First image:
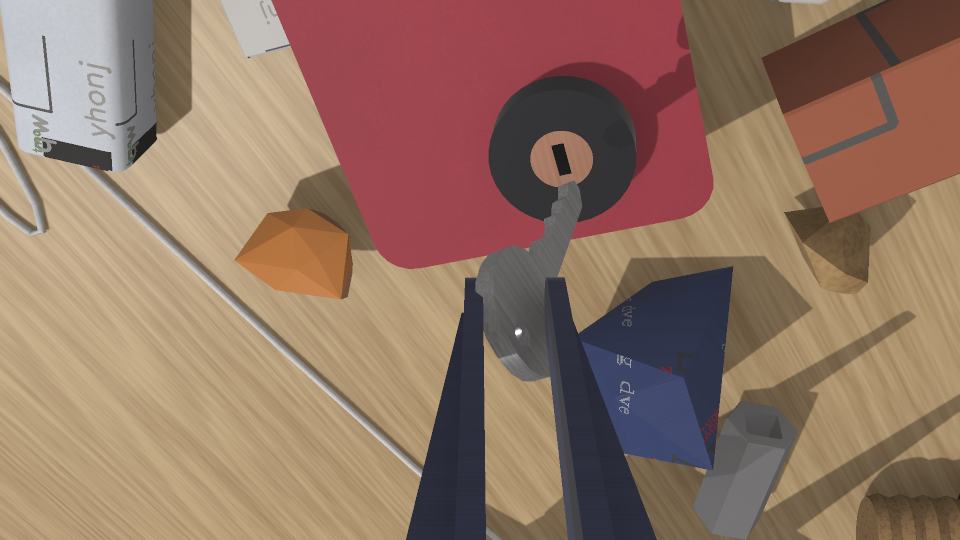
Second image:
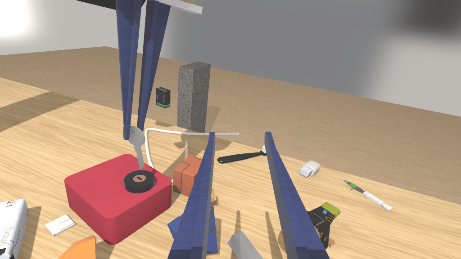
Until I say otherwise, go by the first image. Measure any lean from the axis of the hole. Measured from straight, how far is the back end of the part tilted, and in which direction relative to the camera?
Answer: 3°, away from the camera

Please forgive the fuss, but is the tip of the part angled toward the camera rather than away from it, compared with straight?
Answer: Yes

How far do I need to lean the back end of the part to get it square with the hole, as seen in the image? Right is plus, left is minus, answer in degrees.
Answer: 8°

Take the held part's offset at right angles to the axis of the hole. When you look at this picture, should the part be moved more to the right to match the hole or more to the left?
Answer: left

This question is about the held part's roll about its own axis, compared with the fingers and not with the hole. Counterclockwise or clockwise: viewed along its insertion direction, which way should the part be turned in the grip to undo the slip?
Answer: It should be turned clockwise in the grip.

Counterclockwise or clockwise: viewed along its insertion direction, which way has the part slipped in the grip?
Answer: It has slipped counterclockwise in the grip.

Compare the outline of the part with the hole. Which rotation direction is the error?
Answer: Counterclockwise

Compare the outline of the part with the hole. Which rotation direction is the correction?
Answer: Clockwise

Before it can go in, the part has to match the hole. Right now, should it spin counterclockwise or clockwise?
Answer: clockwise
